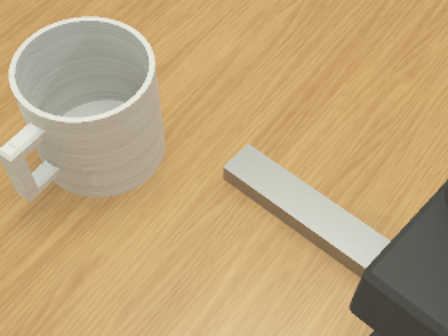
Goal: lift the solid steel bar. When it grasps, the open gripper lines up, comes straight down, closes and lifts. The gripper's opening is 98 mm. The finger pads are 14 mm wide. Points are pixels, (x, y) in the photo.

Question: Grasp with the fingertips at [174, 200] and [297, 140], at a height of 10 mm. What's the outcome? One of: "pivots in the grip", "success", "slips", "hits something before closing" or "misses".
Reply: pivots in the grip
